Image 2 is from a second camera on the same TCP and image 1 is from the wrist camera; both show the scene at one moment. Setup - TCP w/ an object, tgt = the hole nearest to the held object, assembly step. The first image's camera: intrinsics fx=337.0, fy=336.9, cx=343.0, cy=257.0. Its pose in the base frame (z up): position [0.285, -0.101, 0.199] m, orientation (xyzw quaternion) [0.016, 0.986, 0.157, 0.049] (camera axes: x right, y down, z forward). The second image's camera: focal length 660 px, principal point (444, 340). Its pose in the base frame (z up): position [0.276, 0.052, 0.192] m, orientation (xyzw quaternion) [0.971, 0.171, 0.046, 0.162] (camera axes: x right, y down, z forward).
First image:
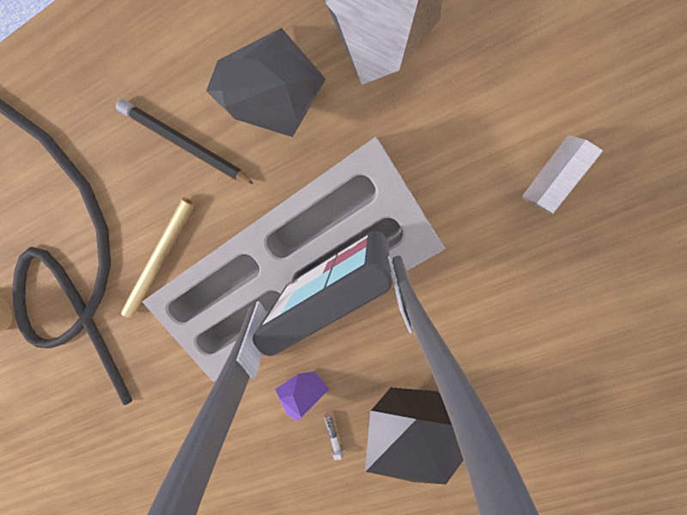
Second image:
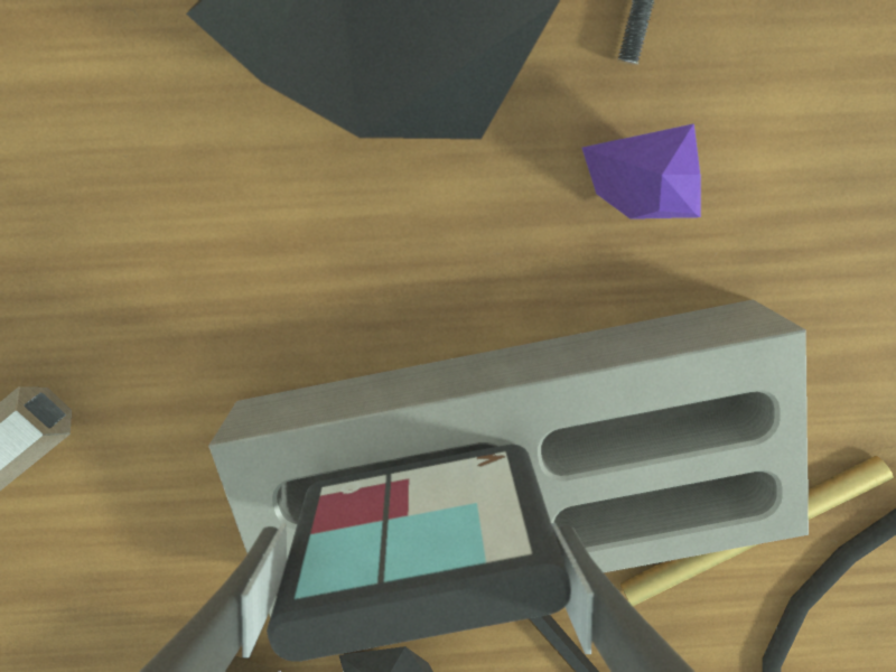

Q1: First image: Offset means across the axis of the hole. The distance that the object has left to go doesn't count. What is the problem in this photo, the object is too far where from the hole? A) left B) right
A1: A
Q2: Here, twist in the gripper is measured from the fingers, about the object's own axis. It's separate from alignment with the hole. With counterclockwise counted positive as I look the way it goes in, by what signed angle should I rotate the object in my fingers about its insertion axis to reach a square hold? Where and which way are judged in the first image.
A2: -12°
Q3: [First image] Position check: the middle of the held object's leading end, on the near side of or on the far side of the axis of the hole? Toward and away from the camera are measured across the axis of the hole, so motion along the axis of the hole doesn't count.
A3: far side
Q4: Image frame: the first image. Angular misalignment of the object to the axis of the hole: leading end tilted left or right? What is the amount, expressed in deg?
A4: 0°
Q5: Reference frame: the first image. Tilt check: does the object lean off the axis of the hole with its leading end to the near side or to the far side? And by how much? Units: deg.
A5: 0°
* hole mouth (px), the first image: (346, 258)
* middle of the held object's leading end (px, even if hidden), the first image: (334, 267)
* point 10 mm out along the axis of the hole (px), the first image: (344, 264)
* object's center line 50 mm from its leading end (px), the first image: (319, 310)
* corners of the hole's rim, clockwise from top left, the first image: (289, 278), (391, 213), (407, 237), (305, 299)
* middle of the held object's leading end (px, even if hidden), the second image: (418, 480)
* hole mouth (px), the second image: (391, 487)
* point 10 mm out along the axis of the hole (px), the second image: (389, 507)
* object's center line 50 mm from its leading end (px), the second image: (419, 607)
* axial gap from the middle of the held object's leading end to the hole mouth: 0.4 mm
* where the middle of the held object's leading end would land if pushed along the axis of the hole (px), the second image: (418, 479)
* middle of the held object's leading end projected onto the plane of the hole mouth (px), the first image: (334, 267)
